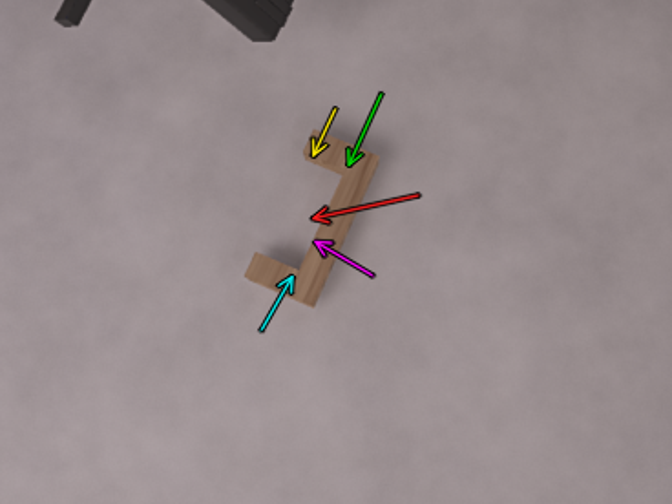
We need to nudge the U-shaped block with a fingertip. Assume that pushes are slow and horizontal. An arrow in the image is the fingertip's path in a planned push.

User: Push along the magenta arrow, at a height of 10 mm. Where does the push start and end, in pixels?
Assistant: From [372, 275] to [315, 241]

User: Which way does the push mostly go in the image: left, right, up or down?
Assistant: left

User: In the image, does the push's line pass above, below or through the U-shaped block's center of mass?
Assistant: Below it

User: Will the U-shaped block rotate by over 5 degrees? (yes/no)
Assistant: yes
